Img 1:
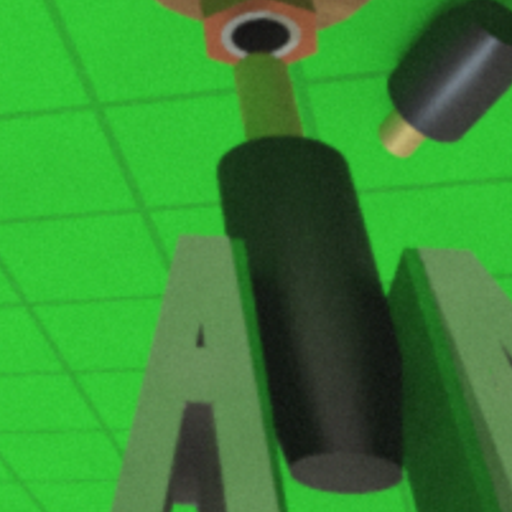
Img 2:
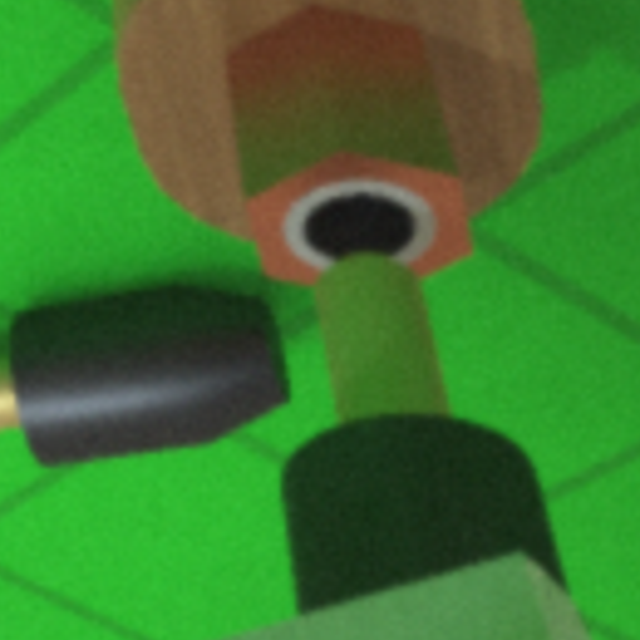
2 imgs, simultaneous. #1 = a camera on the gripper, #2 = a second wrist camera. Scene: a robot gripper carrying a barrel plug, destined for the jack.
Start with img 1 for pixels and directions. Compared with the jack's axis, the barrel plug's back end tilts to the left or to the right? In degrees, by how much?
0°
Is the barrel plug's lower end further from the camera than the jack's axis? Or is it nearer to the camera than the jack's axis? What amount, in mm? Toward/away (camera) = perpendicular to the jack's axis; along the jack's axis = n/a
nearer, 0.3 mm
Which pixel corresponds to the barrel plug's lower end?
(258, 63)
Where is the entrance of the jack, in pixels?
(260, 36)
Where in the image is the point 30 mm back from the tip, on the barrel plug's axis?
(338, 438)
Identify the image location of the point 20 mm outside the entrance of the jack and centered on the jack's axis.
(305, 241)
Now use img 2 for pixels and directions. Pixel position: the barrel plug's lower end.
(364, 273)
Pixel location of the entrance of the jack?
(359, 228)
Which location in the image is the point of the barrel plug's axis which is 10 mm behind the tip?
(403, 463)
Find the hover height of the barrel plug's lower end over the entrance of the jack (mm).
3.3 mm
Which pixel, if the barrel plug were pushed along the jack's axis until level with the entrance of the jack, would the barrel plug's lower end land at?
(354, 219)
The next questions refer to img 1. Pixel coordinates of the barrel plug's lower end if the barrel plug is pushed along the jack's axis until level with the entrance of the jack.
(253, 35)
